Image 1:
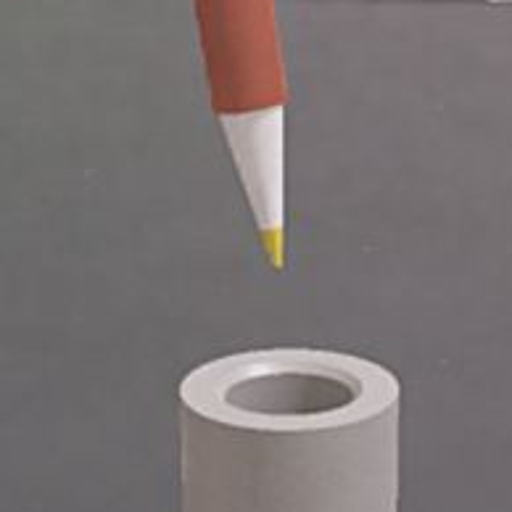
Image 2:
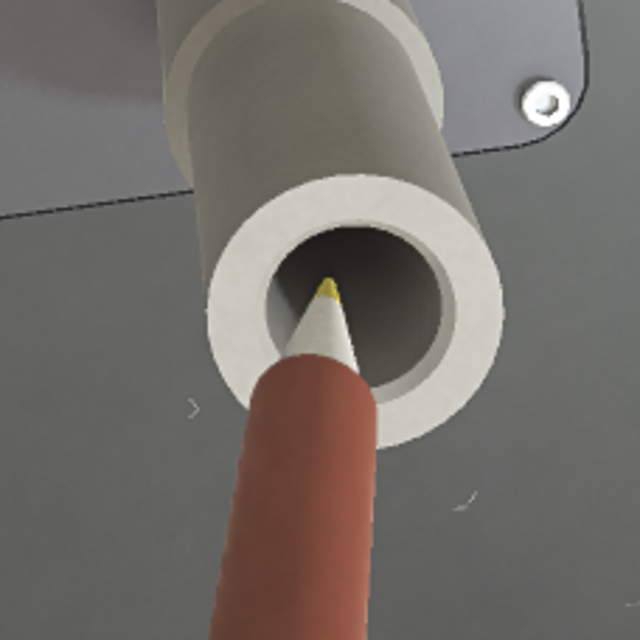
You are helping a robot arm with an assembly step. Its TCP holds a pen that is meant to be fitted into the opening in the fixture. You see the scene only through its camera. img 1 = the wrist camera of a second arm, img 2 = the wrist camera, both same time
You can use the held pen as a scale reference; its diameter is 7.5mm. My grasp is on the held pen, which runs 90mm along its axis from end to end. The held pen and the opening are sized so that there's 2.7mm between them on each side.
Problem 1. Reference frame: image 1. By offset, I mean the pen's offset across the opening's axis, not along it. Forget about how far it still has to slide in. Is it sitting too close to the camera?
No
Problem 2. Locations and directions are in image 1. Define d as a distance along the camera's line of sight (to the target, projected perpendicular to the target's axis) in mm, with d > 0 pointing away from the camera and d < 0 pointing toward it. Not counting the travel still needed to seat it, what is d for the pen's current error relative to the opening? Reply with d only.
8
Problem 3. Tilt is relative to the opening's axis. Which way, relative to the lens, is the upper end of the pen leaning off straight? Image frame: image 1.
Away from the lens
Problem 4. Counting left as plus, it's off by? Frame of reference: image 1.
1 mm
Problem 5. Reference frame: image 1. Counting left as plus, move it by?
-1 mm
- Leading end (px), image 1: (277, 265)
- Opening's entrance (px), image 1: (289, 387)
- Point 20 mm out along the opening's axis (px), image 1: (287, 190)
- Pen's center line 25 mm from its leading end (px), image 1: (235, 16)
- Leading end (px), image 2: (328, 283)
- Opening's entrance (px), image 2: (355, 314)
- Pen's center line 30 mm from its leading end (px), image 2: (296, 556)
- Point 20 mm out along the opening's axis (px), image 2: (395, 477)
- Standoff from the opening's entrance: 10 mm
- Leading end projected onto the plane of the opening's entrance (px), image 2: (313, 215)
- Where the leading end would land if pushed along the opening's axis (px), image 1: (278, 358)
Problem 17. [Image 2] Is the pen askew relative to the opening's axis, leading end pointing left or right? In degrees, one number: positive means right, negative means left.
9
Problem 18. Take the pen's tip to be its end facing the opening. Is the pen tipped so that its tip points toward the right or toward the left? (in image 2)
Its tip points toward the right.
